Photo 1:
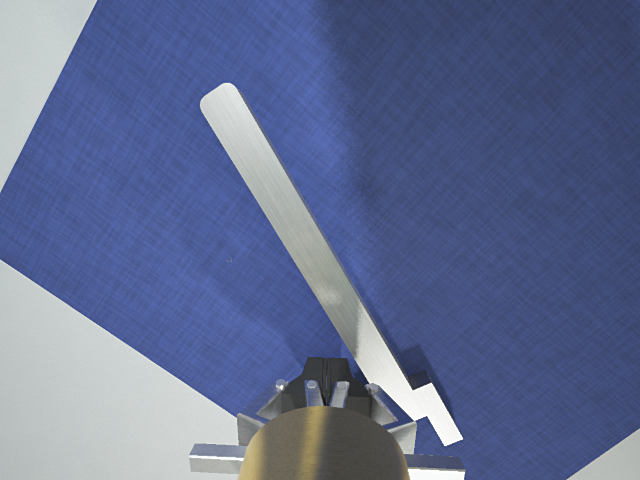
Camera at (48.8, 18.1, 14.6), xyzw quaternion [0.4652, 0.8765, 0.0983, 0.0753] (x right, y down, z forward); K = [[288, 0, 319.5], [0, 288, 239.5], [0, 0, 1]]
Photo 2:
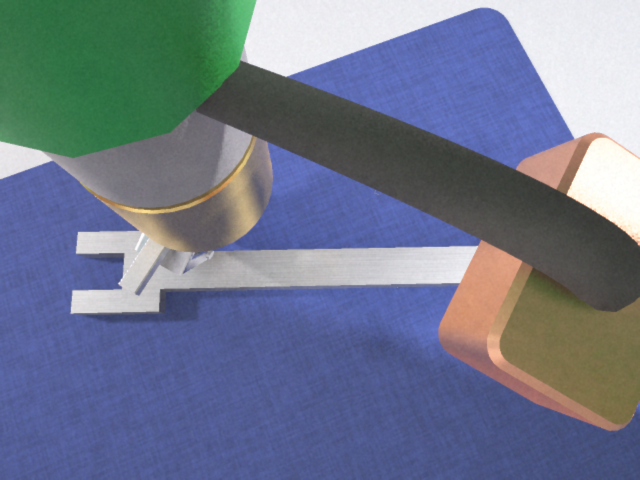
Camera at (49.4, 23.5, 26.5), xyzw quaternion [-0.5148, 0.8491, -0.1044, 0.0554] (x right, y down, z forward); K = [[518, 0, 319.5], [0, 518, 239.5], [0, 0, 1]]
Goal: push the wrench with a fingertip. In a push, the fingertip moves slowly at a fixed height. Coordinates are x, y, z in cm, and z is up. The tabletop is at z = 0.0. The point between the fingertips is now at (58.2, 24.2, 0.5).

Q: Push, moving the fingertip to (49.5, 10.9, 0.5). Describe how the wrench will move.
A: It slides along with almost no turn.
